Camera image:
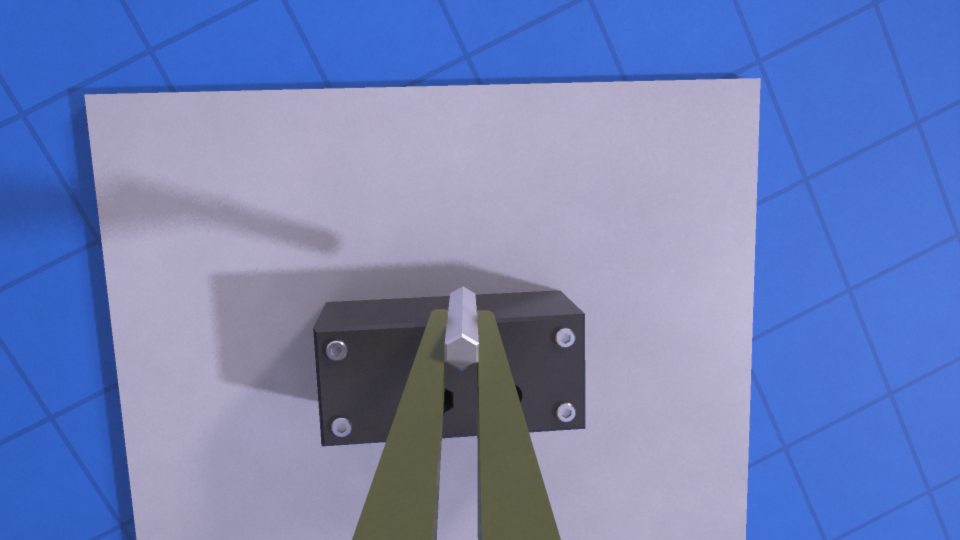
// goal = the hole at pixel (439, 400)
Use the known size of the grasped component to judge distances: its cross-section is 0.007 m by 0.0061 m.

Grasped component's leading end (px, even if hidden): (462, 300)
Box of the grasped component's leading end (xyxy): [452, 288, 473, 311]
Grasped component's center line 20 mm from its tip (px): (462, 317)
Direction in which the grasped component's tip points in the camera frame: [-0.02, -0.15, 0.99]
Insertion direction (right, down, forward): [-0.10, -0.17, 0.98]
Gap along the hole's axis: 3 mm
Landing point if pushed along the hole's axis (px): (461, 298)

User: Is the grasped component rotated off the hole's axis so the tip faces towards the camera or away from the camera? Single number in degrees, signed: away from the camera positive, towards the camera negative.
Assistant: 2

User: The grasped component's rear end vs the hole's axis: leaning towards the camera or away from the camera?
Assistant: Towards

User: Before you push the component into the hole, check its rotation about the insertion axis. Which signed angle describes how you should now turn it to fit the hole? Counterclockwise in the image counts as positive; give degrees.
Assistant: +3°

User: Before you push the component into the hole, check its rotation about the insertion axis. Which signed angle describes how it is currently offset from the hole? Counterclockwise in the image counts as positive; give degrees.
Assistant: -3°

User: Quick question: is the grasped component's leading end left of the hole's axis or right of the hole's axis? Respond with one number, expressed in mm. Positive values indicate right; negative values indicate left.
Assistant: 11

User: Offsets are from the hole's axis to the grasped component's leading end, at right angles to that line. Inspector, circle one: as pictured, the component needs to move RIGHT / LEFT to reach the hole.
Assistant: Left

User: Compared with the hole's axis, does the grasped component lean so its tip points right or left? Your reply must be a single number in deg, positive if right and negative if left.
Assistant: 4

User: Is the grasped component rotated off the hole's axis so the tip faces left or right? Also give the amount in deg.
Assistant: 4° right

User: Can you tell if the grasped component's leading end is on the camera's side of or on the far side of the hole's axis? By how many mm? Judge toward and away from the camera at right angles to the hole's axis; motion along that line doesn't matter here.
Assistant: 25 mm to the camera's side

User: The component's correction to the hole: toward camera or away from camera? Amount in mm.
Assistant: Away from camera, 25 mm.
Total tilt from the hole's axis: 5°
